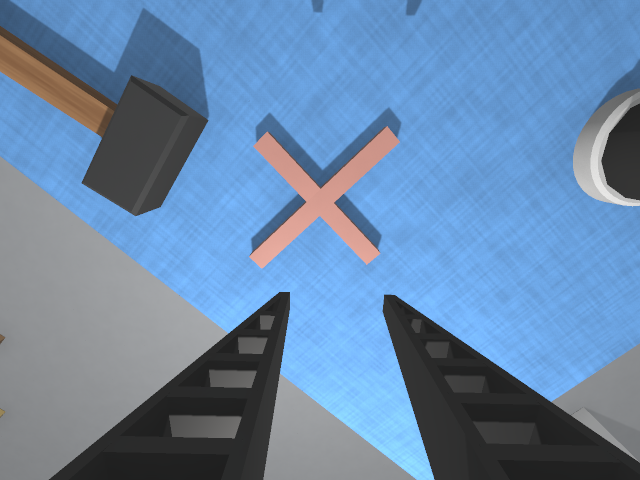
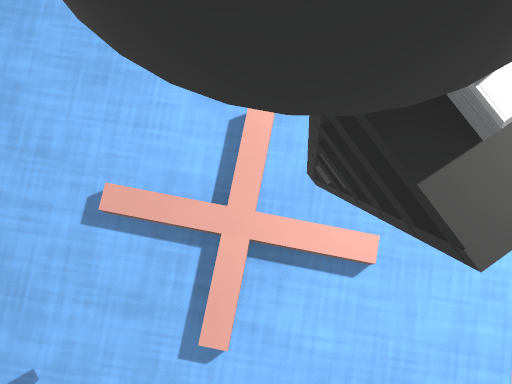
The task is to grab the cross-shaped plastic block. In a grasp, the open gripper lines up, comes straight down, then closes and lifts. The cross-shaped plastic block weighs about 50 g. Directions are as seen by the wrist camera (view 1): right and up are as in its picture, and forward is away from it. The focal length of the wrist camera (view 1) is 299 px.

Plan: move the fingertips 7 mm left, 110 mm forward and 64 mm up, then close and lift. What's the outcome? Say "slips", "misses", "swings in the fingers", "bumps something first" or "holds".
holds

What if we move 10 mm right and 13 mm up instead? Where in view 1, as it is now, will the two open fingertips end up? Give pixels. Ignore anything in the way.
(311, 273) and (404, 275)

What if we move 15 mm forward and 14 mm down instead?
(292, 320) and (377, 322)
